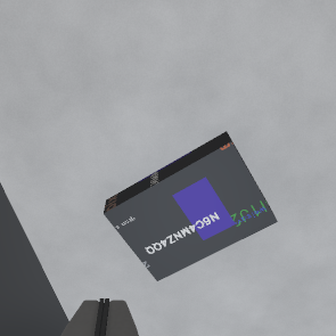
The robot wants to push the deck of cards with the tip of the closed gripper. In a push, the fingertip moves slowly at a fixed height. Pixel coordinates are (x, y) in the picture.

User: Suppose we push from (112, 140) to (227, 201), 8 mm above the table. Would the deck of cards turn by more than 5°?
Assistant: Yes
